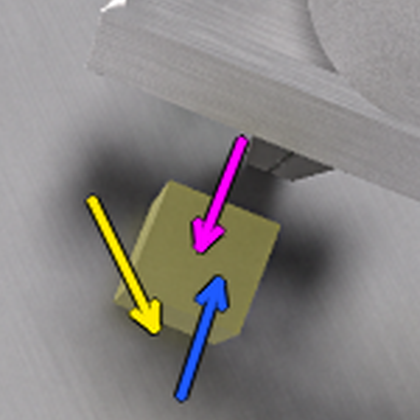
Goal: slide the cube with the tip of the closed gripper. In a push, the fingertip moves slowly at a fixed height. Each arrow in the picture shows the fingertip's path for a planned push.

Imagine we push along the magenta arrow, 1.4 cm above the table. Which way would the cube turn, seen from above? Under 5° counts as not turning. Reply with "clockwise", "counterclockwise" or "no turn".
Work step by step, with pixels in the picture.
The push goes from (242, 140) to (200, 247).
In the picture, it goes mostly down.
The center of mass is at (193, 265).
The push's line passes through the center of mass.
Pushing down, through the center of mass, slides it with almost no turn.
Answer: no turn
